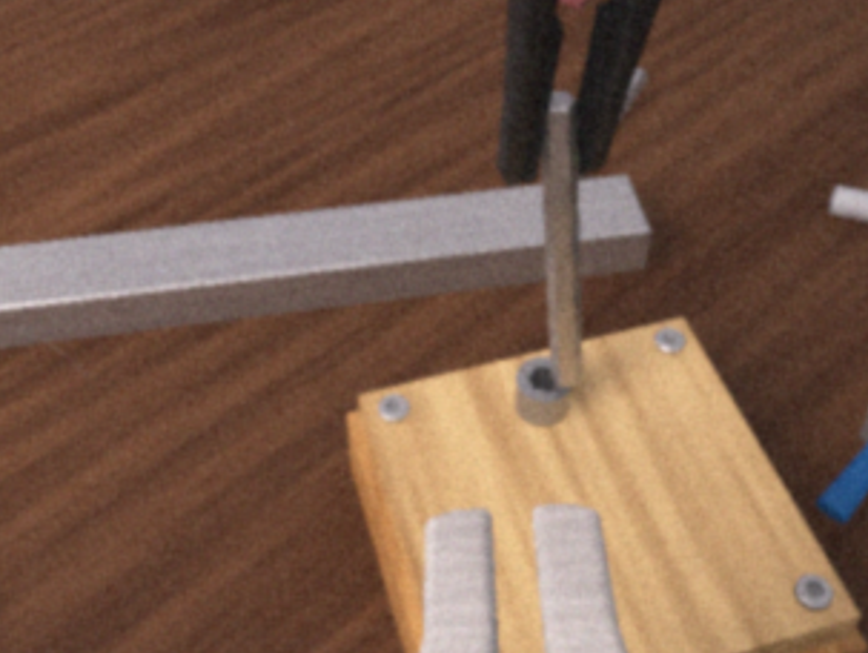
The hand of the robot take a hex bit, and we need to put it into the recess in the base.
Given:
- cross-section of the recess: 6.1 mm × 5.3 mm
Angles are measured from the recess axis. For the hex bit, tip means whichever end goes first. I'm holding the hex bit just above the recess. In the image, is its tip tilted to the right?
Yes

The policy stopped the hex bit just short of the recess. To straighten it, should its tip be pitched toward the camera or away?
Its tip should be pitched away from the camera.

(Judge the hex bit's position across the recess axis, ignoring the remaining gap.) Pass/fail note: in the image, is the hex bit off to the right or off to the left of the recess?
Off to the right

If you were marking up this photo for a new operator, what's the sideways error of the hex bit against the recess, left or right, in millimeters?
Right, 4.0 mm
